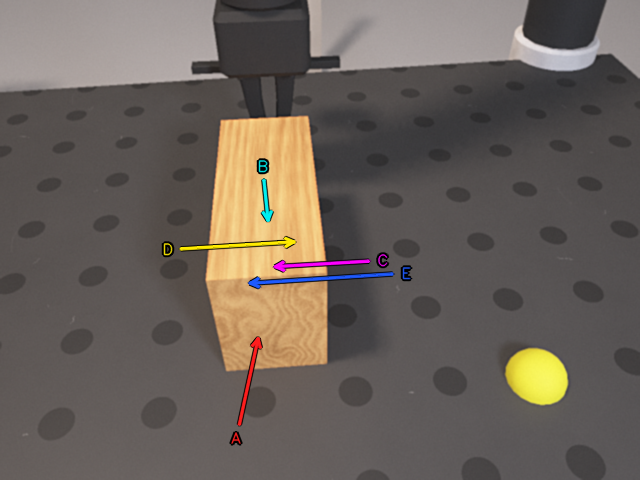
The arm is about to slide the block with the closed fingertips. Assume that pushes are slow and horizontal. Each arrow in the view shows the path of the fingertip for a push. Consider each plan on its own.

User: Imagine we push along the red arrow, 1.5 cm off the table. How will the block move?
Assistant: It slides along with almost no turn.

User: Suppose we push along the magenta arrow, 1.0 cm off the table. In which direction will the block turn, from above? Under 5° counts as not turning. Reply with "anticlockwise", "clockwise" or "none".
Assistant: none

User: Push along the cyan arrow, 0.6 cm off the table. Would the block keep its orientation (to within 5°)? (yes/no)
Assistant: yes
